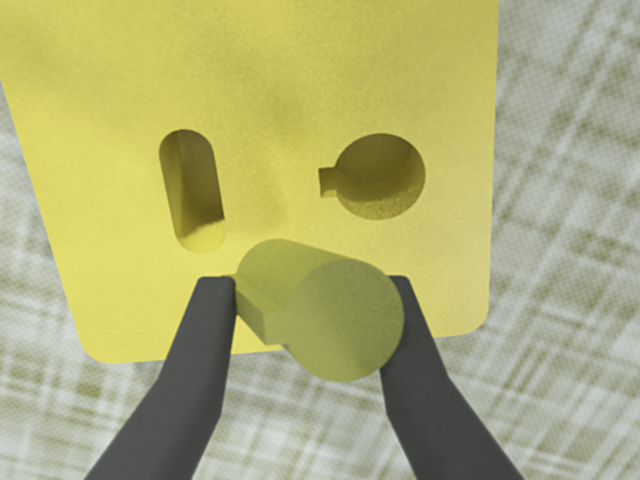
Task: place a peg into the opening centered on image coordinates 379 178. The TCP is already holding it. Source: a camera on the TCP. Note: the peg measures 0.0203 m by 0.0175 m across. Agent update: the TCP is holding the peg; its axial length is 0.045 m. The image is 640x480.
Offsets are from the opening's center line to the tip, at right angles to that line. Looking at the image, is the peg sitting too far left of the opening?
Yes
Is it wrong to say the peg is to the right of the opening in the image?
Yes
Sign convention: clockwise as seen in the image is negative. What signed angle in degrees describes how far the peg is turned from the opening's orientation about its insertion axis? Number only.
-5.4
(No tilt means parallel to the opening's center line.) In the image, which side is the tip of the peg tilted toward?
Left
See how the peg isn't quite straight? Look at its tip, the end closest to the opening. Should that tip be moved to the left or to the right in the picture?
Right
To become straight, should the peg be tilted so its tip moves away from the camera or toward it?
It should be tilted so its tip moves toward the camera.
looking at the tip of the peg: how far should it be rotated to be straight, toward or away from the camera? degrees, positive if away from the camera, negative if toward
-22.2°
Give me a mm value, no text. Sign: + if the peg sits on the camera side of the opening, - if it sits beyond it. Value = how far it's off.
-14.7
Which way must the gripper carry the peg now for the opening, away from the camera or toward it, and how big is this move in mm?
Toward the camera, 14.7 mm.
